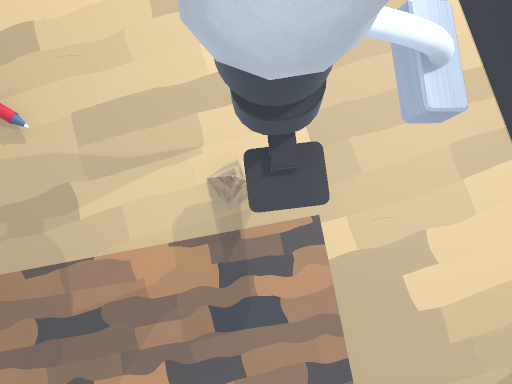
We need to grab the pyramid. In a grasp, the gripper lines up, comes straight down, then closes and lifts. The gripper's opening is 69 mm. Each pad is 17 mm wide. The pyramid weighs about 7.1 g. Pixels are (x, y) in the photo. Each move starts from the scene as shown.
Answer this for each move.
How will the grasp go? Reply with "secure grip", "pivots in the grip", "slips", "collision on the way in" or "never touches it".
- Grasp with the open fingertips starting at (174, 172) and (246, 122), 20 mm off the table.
never touches it
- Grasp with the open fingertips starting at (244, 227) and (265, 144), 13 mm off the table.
slips
